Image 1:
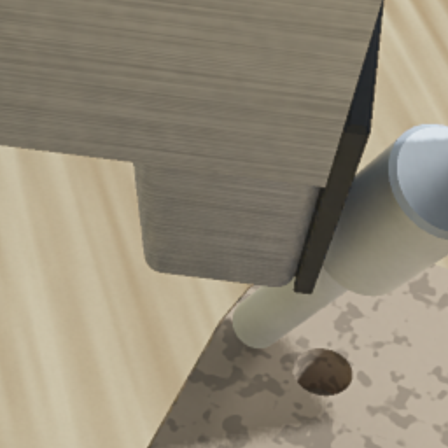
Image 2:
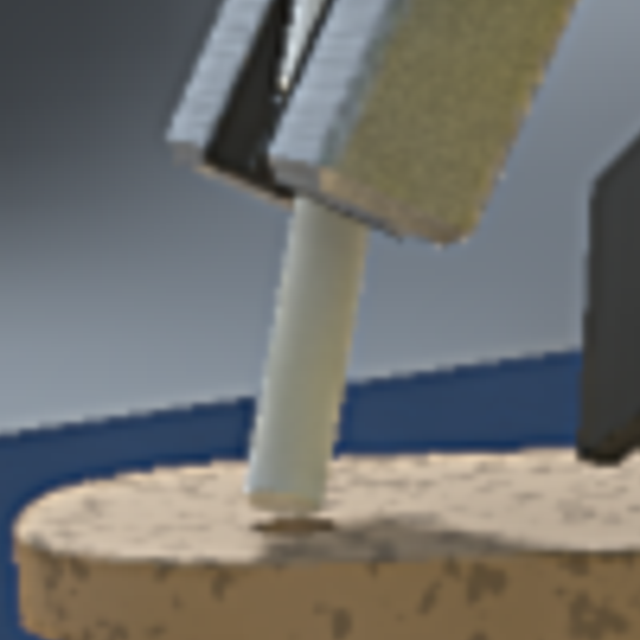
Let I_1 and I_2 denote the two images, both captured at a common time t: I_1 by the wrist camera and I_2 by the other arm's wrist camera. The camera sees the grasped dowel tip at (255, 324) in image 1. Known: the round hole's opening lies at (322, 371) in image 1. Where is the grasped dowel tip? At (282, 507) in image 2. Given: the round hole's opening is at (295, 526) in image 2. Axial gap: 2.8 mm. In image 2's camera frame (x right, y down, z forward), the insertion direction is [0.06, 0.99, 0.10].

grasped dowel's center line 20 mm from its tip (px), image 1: (340, 260)
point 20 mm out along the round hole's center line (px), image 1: (351, 240)
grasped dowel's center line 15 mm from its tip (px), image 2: (318, 299)
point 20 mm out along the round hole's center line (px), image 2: (281, 243)
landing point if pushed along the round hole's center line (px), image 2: (284, 547)
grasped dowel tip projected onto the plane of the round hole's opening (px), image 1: (252, 341)
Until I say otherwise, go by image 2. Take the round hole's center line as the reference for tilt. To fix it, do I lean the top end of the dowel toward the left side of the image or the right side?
Left side
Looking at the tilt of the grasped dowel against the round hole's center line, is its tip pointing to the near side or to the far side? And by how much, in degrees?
near side, 24°
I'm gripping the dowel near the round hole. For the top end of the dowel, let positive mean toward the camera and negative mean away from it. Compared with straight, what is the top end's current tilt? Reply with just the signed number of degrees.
-24
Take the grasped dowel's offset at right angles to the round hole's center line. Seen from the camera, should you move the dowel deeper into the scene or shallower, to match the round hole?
Deeper
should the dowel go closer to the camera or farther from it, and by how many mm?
farther from the camera, 8.1 mm
